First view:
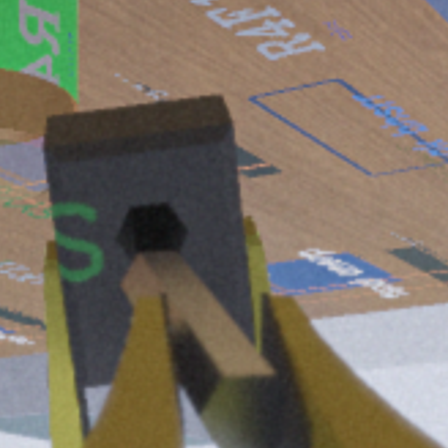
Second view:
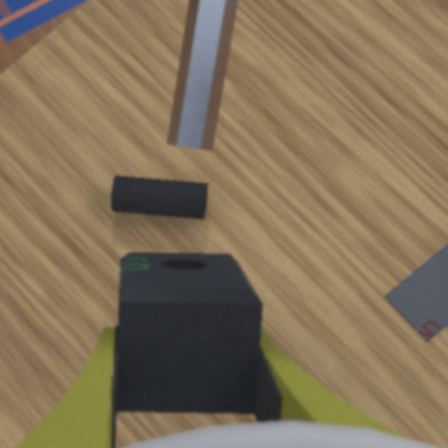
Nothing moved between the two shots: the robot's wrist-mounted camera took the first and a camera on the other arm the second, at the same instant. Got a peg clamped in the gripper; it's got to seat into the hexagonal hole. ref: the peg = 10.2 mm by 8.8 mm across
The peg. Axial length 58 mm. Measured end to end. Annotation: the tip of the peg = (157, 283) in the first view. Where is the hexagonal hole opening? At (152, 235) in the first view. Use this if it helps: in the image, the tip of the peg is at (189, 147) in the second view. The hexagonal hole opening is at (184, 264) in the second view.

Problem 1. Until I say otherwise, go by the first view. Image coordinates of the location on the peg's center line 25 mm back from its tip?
(190, 331)
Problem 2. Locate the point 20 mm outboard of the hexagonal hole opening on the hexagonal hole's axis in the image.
(156, 273)
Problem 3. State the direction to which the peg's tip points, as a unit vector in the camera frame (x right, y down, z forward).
[-0.10, -0.28, 0.96]
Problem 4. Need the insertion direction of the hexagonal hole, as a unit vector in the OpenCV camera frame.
[0.03, -0.34, 0.94]
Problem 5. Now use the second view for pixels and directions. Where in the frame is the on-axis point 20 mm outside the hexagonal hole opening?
(188, 175)
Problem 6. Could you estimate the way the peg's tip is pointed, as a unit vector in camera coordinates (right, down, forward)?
[-0.14, 0.95, 0.27]
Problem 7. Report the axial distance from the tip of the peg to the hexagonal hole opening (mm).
25.9
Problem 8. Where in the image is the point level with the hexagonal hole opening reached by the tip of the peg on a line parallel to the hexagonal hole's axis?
(184, 264)
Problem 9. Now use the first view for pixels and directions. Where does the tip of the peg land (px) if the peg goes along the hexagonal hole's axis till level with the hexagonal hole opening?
(151, 232)
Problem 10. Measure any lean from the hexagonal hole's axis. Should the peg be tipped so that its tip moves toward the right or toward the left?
Its tip should move toward the right.
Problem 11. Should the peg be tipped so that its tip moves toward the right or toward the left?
Its tip should move toward the right.
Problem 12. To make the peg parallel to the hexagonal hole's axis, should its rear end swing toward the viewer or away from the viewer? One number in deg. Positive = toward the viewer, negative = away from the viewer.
-3
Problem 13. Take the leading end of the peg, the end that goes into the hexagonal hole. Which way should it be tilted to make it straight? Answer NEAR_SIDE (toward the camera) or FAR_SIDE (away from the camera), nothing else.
NEAR_SIDE
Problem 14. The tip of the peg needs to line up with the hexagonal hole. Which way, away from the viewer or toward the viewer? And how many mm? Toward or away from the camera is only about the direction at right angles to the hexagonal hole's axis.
0.4 mm away
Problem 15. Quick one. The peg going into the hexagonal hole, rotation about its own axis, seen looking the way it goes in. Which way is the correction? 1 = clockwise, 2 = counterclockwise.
2
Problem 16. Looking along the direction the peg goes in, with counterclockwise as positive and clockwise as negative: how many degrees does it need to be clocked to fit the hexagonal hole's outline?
7°
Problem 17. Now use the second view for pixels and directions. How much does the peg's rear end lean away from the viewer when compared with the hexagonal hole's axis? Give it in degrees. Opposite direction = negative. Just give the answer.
3
